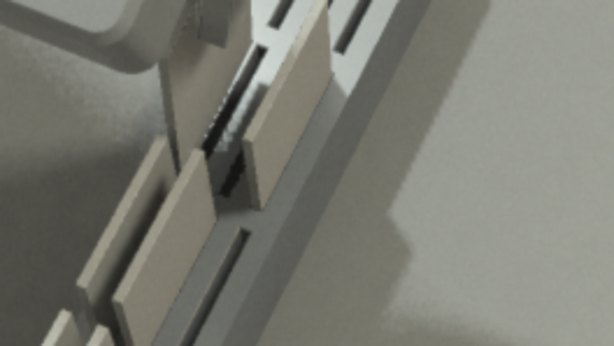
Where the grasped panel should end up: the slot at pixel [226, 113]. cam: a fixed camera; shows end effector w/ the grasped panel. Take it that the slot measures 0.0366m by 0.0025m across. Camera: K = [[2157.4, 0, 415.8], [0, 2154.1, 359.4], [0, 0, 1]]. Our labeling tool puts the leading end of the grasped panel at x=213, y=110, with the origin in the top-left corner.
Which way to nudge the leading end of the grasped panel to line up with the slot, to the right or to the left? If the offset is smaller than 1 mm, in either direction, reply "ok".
Right

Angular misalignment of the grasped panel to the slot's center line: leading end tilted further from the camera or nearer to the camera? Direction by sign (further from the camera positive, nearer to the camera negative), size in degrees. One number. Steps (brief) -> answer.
Leading end at x=213, y=110
20 mm back along its center line: x=209, y=62
If it were straight, that would be at x=205, y=61
The difference has a component of 1.4 px nearer to the camera
At about 4.28 px/mm, that's 1.4 / 4.28 = 0.3 mm
Its top leans asin(0.3 / 20) = 1° that way, so its leading end points further from the camera
=> 1

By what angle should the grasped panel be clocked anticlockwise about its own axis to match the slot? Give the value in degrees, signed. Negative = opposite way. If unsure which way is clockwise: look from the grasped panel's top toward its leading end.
-1

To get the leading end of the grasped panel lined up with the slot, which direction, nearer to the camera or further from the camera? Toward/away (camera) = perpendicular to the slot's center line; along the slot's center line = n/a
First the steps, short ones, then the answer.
Leading end at x=213, y=110, slot at x=226, y=113
Gap along the axis ≈ 9.6 mm
Pushed straight in, it lands at x=217, y=131
Its miss has a component of 16.8 px nearer to the camera
Scale that way ≈ 4.07 px/mm
Offset = 16.8 / 4.07 = 4.1 mm
=> Further

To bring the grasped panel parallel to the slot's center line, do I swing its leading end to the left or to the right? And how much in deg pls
Right, 2°
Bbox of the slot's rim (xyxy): [184, 44, 267, 184]
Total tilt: 2°
